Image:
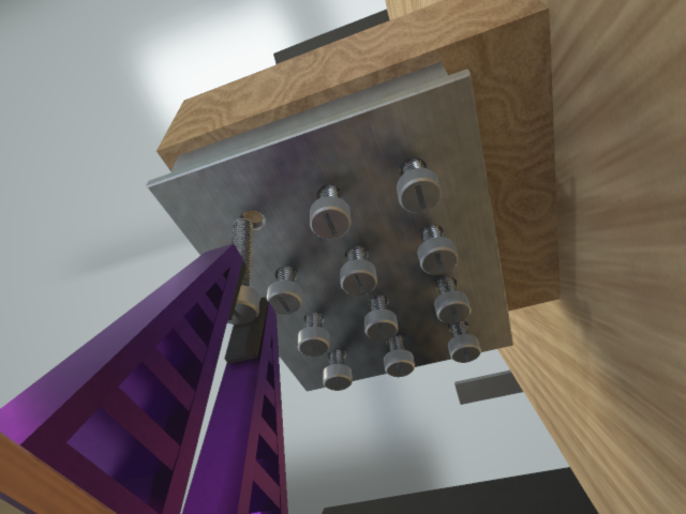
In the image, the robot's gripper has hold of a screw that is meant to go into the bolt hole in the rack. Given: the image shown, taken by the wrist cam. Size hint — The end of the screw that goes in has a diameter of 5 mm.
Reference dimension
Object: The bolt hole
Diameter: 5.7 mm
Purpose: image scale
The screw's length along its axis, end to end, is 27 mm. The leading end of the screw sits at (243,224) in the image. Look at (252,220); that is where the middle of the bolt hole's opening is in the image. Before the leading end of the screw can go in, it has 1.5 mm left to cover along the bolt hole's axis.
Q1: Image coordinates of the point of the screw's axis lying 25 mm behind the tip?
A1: (237,307)
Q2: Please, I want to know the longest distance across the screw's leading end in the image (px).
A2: 20 px
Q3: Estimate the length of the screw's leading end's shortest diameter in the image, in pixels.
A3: 13 px
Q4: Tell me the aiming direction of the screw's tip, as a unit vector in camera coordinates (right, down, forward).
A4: [-0.09, -0.77, 0.64]
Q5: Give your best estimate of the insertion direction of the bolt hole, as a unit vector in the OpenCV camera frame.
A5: [-0.04, -0.67, 0.74]
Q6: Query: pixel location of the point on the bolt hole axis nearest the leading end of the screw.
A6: (251,224)
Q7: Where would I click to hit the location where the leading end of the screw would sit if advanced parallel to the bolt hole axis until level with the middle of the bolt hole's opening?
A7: (244,220)
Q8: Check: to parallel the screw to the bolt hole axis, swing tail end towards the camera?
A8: yes
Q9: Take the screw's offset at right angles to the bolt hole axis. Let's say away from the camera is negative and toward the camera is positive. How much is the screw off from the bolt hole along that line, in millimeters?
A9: -0.6 mm
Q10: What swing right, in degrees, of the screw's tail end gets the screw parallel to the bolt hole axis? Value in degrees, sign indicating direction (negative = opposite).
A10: -5
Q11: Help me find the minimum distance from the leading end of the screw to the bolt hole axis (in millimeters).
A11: 2.1 mm
